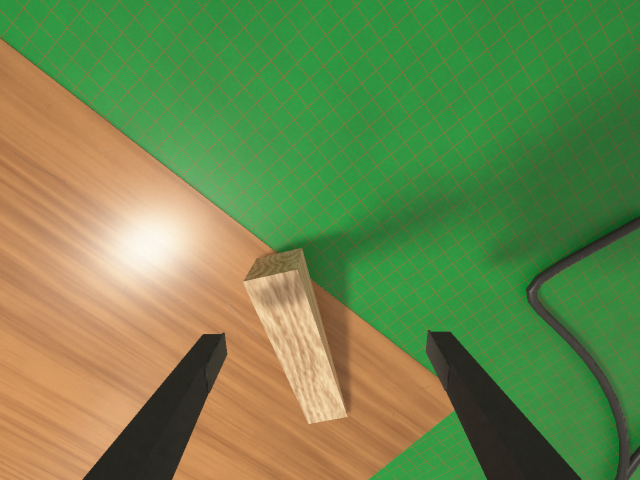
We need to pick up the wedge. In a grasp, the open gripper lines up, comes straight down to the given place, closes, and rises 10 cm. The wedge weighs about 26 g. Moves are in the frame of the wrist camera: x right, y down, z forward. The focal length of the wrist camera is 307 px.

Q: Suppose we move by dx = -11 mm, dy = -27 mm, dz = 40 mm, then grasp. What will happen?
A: It's held firmly, and lifts cleanly.

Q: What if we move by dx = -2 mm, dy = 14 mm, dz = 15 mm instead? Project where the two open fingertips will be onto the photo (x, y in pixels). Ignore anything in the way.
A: (231, 363) and (409, 361)

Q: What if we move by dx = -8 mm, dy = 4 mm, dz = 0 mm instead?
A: (206, 353) and (406, 350)

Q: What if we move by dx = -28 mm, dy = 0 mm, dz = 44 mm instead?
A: (199, 315) and (344, 313)

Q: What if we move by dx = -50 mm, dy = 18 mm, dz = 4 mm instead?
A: (100, 385) and (293, 383)

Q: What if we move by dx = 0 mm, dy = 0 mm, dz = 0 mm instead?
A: (226, 343) and (426, 340)

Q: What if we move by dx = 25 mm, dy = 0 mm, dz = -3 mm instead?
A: (291, 346) and (497, 344)
